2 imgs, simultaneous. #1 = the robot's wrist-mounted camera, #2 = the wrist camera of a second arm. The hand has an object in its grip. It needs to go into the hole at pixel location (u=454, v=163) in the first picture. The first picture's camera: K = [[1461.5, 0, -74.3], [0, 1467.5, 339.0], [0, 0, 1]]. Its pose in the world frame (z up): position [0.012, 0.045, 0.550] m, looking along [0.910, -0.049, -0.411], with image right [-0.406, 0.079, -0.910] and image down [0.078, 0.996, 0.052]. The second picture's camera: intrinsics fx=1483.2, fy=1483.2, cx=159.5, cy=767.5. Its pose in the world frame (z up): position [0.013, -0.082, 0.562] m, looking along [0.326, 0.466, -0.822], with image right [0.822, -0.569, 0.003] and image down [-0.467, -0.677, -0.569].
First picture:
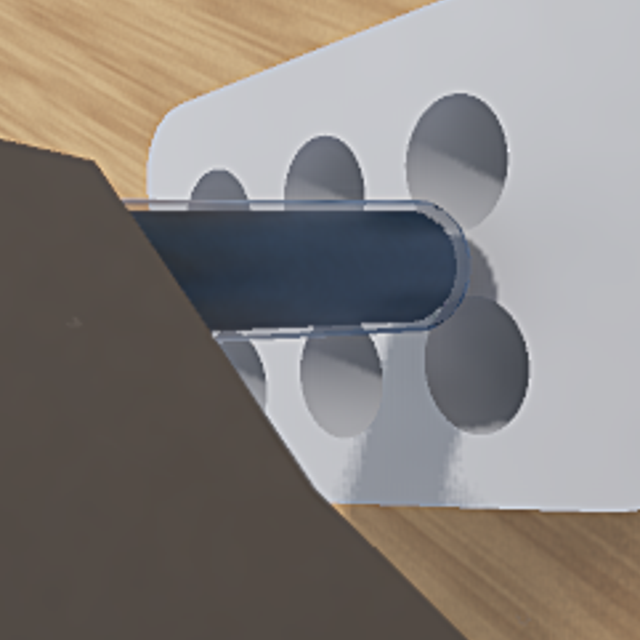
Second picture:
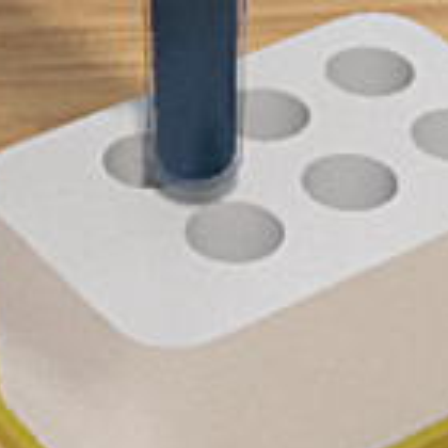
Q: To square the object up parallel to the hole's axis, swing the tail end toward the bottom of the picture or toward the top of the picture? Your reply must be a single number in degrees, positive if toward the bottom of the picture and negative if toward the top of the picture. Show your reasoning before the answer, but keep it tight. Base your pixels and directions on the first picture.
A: Tip at (425, 266)
20 mm back along its center line: (224, 270)
If it were straight, that would be at (216, 274)
The difference has a component of 4.0 px toward the top of the picture
At about 13.68 px/mm, that's 4.0 / 13.68 = 0.3 mm
Its tail end leans asin(0.3 / 20) = 1° that way, so its tip points toward the bottom of the picture
So: 1
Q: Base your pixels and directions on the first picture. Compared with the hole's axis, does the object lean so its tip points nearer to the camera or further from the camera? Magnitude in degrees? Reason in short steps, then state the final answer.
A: Tip at (425, 266)
20 mm back along its center line: (224, 270)
If it were straight, that would be at (216, 274)
The difference has a component of 8.0 px nearer to the camera
At about 8.13 px/mm, that's 8.0 / 8.13 = 1.0 mm
Its tail end leans asin(1.0 / 20) = 3° that way, so its tip points further from the camera
So: further, 3 degrees
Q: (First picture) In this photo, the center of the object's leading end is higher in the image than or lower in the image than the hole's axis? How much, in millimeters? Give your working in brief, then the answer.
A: Tip at (425, 266), hole at (454, 163)
Gap along the axis ≈ 3.6 mm
Pushed straight in, it lands at (459, 264)
Its miss has a component of 101.2 px toward the bottom of the picture
Scale that way ≈ 12.54 px/mm
Offset = 101.2 / 12.54 = 8.1 mm
So: lower, 8.1 mm
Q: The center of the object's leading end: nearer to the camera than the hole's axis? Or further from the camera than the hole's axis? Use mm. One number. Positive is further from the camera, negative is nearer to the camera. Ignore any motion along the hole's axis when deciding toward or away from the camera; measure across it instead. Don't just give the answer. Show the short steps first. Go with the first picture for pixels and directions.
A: The first picture: tip at (425, 266), hole at (454, 163)
The second picture: tip at (196, 164), hole at (234, 231)
Let g be the gap along the axis, d the offset away from the first picture's camera, and s the offset downward in the first picture
s ≈ 8.1 mm
In the first picture it looks 1.9 mm out along the axis: 0.72 g + 0.7 d - 0.03 s = 1.9
In the second picture it looks -4.6 mm across the axis (right is positive): 0.86 d - 0.5 s = -4.6
Solving: g = 3.6 mm, d = -0.6 mm
So: -0.6
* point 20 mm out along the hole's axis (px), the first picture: (250, 164)
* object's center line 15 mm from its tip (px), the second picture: (194, 34)
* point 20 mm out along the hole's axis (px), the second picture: (243, 56)
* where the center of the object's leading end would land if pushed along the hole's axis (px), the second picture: (195, 193)
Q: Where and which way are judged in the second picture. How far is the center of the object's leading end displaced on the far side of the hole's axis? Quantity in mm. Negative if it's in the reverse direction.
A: 6.7
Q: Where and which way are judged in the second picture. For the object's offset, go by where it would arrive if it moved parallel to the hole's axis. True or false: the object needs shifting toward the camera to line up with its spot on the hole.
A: True
